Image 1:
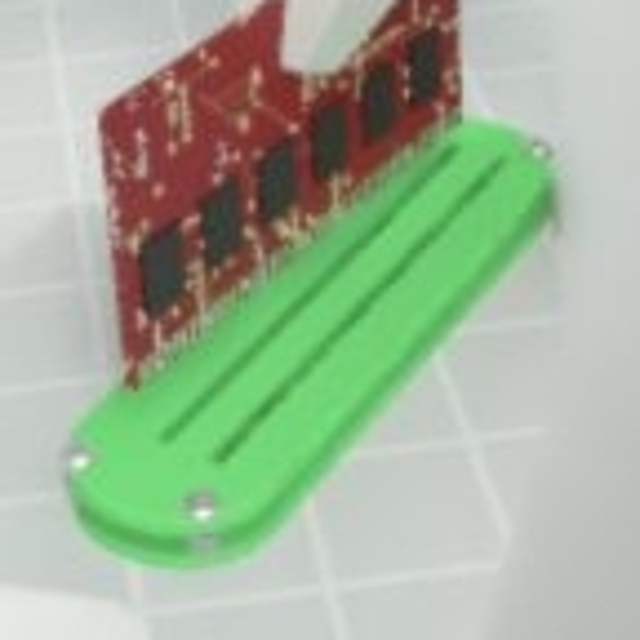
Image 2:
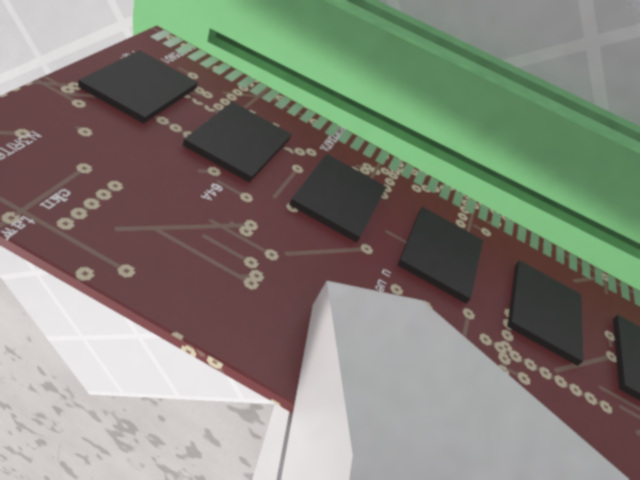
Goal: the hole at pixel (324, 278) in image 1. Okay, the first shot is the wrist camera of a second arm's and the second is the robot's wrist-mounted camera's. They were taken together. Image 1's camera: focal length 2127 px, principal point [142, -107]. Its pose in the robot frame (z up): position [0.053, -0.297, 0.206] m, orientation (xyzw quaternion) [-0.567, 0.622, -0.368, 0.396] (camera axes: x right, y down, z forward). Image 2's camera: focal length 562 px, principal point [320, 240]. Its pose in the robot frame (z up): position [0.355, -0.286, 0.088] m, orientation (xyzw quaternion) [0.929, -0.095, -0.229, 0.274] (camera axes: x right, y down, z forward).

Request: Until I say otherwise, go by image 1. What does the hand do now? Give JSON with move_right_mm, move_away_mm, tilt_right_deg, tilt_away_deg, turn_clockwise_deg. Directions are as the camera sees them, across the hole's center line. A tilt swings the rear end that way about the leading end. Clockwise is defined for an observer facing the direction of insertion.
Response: {"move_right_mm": 1.9, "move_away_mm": 3.1, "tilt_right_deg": 1, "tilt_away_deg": -2, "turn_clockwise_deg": -3}
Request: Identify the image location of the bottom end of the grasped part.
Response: [310, 243]
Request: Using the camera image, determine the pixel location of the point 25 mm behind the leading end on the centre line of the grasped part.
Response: [301, 100]
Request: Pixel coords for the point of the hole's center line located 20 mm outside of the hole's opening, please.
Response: [319, 170]
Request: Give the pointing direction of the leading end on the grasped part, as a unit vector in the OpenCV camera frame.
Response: [0.08, 0.92, 0.38]
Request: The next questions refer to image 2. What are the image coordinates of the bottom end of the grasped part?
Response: [427, 178]
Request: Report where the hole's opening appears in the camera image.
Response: [461, 162]
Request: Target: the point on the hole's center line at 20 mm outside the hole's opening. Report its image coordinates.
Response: [432, 232]
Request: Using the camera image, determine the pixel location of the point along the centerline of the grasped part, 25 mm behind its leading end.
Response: [382, 284]
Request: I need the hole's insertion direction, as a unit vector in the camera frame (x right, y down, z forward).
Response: [0.37, -0.55, 0.75]
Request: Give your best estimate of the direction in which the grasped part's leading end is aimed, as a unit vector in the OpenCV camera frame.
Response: [0.34, -0.55, 0.77]
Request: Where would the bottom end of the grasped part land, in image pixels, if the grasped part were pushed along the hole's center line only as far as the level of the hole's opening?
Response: [440, 151]
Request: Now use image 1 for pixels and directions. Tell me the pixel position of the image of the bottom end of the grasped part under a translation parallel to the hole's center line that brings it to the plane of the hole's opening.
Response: [312, 290]
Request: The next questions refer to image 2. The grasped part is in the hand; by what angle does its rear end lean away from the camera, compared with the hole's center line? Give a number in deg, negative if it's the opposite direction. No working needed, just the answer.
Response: -2
